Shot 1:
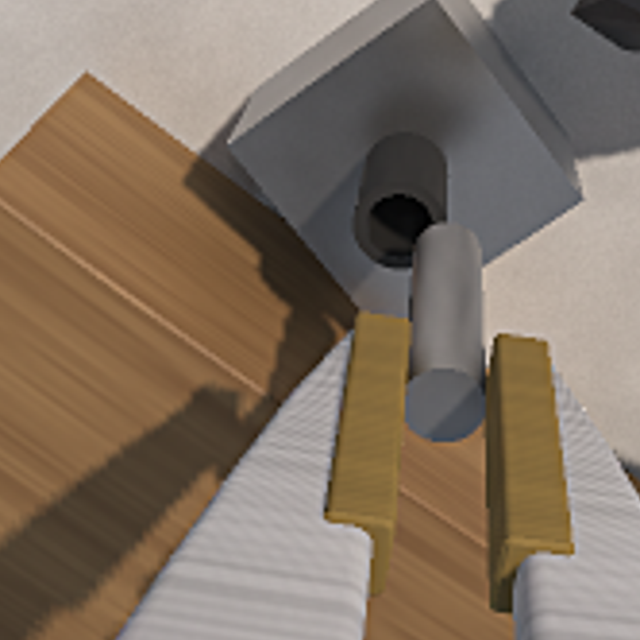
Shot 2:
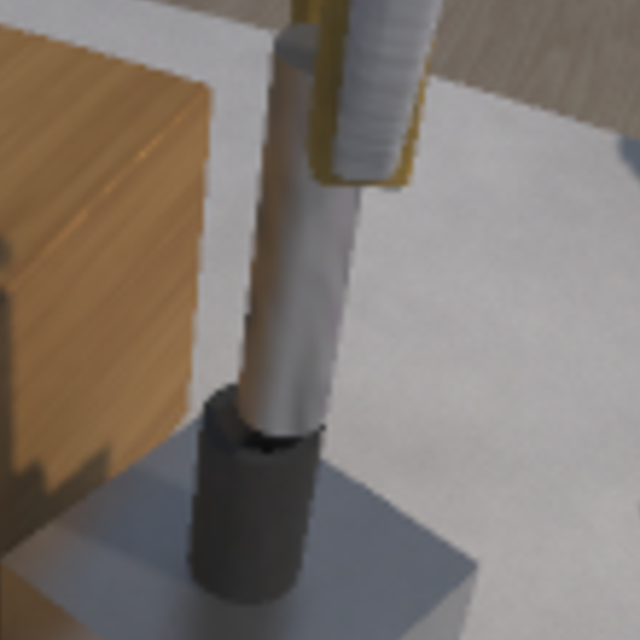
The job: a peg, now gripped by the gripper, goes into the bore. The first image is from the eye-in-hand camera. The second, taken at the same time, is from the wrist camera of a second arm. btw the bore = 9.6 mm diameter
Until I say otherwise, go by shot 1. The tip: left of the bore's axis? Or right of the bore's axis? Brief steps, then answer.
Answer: Tip at (447, 254), bore at (399, 226)
Gap along the axis ≈ 8.7 mm
Pushed straight in, it lands at (448, 229)
Its miss has a component of 48.7 px right
Scale that way ≈ 7.01 px/mm
Offset = 48.7 / 7.01 = 6.9 mm
Answer: Right

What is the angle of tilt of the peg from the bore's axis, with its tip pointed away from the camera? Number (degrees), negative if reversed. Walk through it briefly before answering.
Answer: If it were straight, the peg would be seen about 23° from end-on
It's seen about 23° from end-on
Its back end leans 23 - 23 = 0°
Answer: 0
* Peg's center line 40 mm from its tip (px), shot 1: (443, 398)
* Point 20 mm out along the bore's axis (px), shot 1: (392, 284)
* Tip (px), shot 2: (282, 405)
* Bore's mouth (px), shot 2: (262, 421)
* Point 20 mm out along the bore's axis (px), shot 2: (280, 276)
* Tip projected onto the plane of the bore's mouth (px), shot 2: (273, 466)
